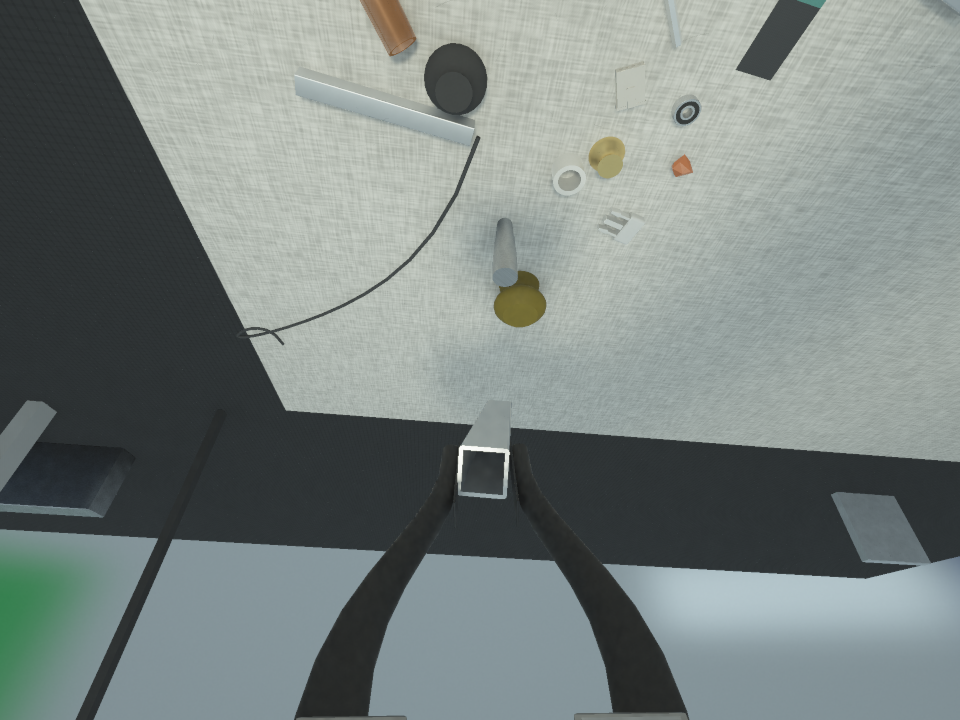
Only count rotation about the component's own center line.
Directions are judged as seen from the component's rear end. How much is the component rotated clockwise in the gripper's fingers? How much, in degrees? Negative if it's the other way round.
5
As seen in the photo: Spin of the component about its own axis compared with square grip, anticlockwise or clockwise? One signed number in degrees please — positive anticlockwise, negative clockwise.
-5
